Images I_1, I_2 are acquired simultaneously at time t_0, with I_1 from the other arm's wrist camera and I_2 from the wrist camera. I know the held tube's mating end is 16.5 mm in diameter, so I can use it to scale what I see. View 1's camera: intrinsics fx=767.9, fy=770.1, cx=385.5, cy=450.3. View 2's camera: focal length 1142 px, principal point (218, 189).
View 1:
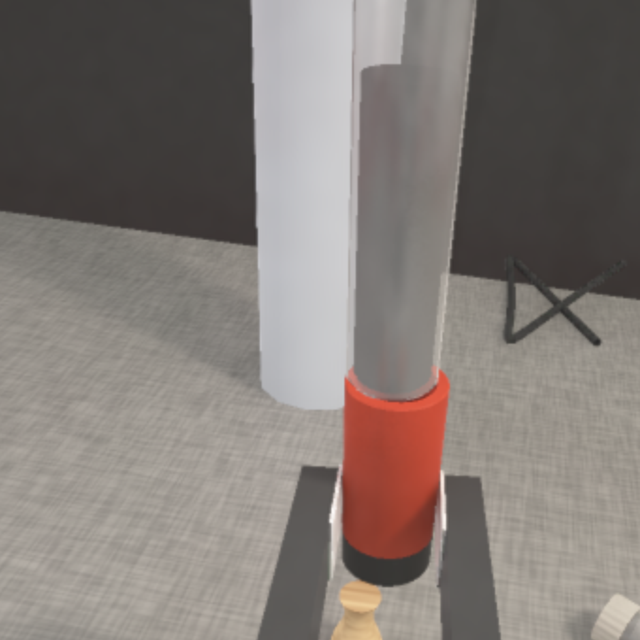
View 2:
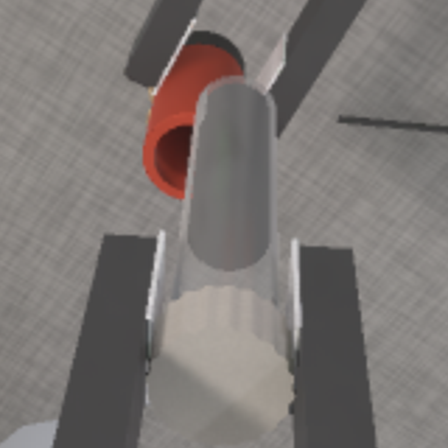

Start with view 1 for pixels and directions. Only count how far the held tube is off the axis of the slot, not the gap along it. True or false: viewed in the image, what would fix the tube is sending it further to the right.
True
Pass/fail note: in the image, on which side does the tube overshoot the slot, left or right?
Left
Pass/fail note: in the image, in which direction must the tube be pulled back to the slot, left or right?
Right
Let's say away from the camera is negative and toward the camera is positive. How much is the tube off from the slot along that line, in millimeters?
+20.6 mm
